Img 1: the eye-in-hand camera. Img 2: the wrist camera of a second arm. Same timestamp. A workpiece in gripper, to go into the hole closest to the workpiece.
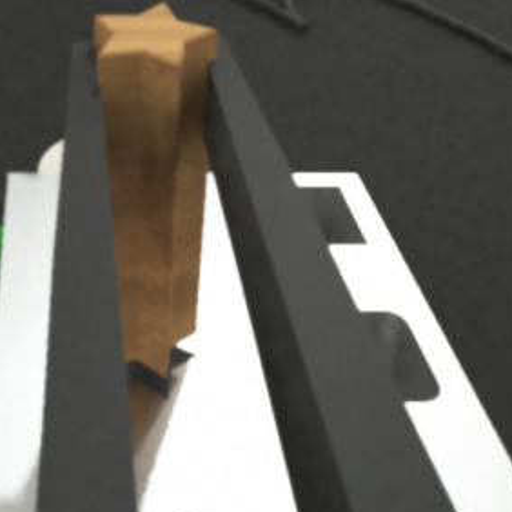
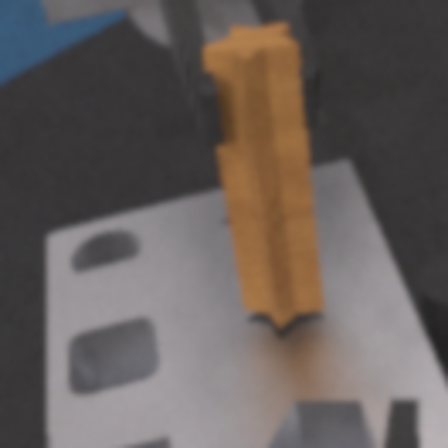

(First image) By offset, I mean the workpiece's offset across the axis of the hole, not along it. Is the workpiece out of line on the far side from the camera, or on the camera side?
On the far side from the camera, 2 mm.
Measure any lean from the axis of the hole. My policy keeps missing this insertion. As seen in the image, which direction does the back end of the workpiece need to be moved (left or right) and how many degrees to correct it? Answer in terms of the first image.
Right, 3 degrees
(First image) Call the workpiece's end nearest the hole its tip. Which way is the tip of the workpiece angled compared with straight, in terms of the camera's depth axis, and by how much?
Away from the camera, 3°
